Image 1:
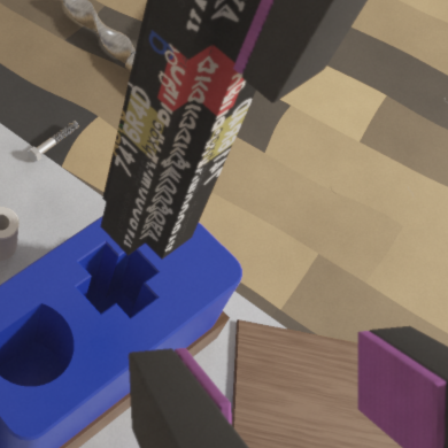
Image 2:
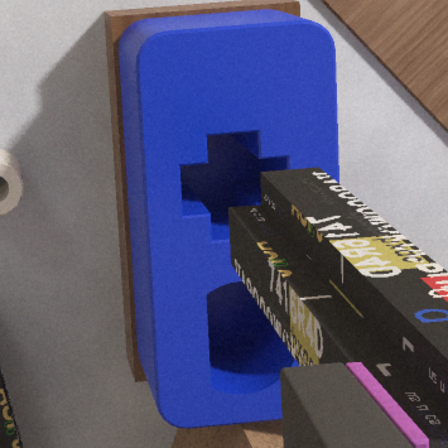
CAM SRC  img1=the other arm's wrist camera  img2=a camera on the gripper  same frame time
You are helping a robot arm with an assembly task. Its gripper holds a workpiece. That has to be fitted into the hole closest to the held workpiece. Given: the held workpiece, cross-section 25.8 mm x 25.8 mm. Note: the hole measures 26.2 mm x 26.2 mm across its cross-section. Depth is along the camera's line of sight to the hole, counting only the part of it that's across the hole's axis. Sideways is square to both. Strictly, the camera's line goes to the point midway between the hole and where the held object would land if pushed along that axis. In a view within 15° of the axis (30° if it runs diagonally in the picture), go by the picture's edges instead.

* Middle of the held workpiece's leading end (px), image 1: (146, 218)
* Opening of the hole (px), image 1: (117, 278)
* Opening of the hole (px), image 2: (235, 187)
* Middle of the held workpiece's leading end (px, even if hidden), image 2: (290, 229)
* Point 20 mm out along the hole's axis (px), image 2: (253, 206)
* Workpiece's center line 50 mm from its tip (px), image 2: (370, 315)
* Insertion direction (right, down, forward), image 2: [-0.06, -0.18, 0.98]
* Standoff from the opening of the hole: 42.8 mm
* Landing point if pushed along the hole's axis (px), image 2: (245, 184)
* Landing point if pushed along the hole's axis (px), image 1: (123, 283)

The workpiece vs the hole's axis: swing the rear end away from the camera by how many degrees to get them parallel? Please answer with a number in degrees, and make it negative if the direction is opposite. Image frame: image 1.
1

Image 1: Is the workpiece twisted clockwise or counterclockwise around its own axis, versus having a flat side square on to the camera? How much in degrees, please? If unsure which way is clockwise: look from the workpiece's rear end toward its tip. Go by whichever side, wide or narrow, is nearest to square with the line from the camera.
Clockwise, 32 degrees

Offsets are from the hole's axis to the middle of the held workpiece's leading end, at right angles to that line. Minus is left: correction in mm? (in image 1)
-2.4 mm

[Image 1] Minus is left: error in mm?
2.4 mm

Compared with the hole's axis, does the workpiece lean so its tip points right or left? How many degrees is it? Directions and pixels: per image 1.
Right, 1 degree

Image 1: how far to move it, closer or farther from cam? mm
farther, 0.9 mm

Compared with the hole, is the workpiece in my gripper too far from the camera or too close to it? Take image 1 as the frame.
It's too close to the camera.

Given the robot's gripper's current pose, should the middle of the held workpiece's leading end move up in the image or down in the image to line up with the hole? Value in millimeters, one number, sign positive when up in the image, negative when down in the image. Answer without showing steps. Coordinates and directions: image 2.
-0.7
